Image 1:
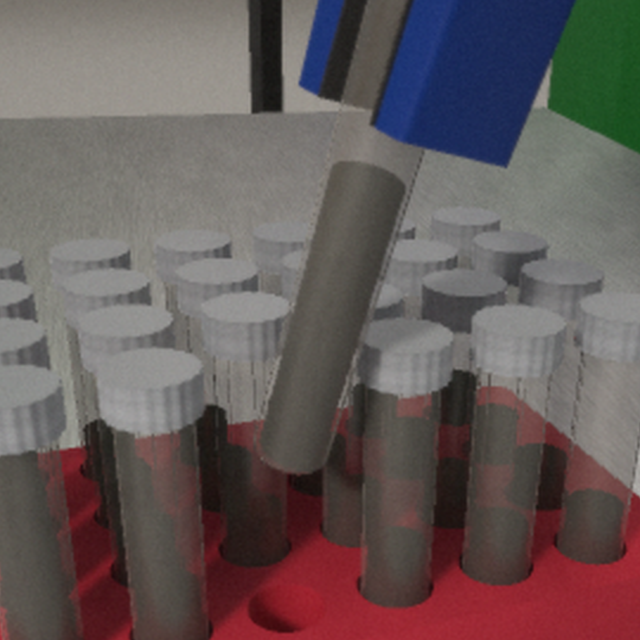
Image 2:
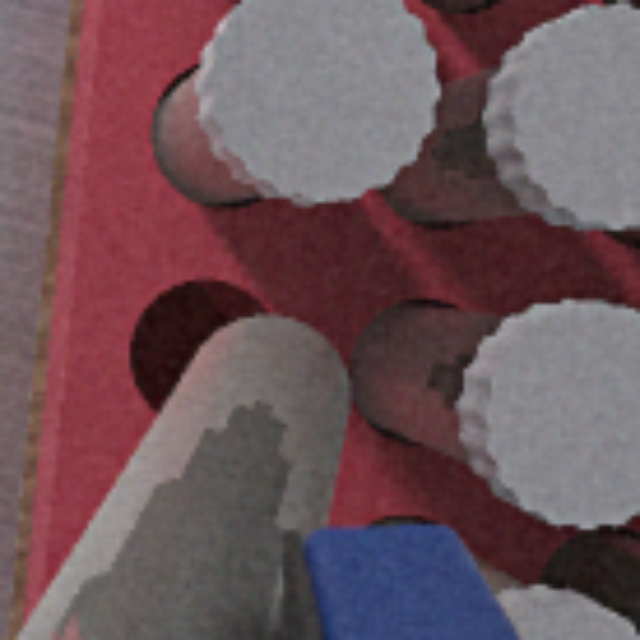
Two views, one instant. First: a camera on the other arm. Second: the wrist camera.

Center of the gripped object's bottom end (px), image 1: [289, 452]
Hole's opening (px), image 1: [287, 607]
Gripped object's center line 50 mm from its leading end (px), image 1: [358, 214]
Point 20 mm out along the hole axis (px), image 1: [285, 524]
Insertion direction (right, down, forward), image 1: [-0.01, 0.88, 0.47]
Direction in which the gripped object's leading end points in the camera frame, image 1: [-0.26, 0.78, 0.58]
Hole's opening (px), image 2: [205, 354]
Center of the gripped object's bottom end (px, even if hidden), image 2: [268, 393]
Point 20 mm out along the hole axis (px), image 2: [231, 366]
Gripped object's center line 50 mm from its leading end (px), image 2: [195, 578]
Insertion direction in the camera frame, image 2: [-0.07, 0.08, 0.99]
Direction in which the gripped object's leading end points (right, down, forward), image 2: [0.17, -0.07, 0.98]
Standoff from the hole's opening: 35.0 mm
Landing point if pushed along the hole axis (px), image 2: [217, 368]
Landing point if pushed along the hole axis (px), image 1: [291, 602]
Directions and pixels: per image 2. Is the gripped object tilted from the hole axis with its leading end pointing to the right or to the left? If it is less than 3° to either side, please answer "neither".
Right
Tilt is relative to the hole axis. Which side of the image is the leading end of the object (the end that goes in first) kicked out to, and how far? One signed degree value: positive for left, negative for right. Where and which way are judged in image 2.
-14°
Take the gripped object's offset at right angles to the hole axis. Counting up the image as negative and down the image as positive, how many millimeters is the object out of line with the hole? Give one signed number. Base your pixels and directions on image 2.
+1.5 mm
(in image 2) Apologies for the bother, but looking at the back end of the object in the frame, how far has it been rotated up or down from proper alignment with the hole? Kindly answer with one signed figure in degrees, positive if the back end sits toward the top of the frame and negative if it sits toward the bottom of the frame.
-9°
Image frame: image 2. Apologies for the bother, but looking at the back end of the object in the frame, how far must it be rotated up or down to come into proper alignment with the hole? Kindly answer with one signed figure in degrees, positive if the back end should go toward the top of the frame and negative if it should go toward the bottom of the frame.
+9°
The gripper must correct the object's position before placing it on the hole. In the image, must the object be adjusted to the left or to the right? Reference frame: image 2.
To the left
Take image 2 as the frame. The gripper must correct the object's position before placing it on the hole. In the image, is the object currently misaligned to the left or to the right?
To the right
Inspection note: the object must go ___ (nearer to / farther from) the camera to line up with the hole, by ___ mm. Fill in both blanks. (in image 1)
Nearer to, 1.8 mm
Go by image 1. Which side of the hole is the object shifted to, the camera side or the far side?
The far side, 1.8 mm.
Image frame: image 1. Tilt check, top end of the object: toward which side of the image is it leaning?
Right
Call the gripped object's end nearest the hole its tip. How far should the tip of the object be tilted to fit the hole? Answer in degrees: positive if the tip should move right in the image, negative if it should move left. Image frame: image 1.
+13°
